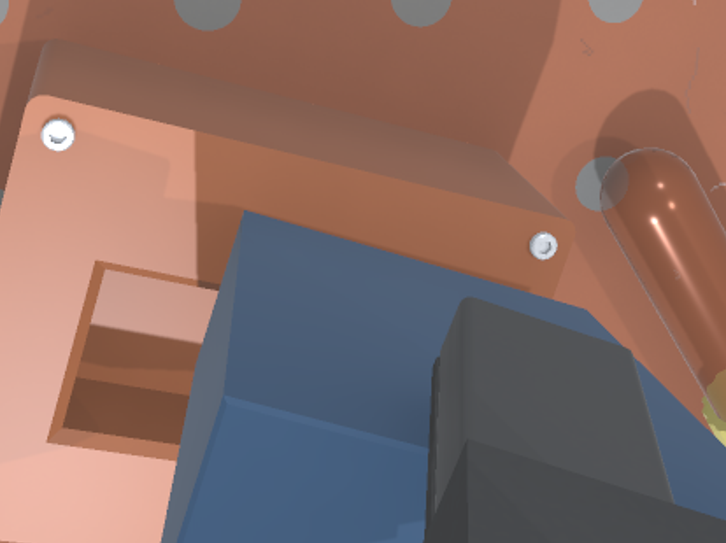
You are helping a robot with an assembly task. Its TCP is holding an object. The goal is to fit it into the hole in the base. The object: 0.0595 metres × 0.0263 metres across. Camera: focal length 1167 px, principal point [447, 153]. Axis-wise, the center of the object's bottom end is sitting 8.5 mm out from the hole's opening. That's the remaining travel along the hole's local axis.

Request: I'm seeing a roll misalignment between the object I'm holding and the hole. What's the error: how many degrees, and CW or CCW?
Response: 2° CW
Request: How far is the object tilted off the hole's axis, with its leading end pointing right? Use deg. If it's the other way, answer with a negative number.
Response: +3
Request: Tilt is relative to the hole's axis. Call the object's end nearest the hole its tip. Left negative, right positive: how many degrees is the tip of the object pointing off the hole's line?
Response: 3°
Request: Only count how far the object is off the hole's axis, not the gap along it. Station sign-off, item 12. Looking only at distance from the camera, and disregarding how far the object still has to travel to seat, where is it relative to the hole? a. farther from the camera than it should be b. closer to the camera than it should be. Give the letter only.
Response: b
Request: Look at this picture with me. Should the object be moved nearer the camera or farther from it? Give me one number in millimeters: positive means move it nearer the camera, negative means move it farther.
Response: -4.7 mm
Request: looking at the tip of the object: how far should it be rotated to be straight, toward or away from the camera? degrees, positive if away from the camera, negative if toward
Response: -11°
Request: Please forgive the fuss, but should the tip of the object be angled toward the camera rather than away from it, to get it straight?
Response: Yes
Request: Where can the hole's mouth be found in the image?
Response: [268, 386]
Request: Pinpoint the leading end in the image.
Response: [395, 334]
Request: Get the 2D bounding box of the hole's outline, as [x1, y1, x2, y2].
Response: [61, 273, 460, 484]
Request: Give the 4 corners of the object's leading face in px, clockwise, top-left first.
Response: [246, 213], [581, 310], [534, 448], [200, 360]
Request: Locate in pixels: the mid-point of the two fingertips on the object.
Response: [465, 512]
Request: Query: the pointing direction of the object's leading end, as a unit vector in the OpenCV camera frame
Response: [-0.15, -0.13, 0.98]
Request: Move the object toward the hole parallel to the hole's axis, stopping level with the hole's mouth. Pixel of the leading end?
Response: [384, 313]
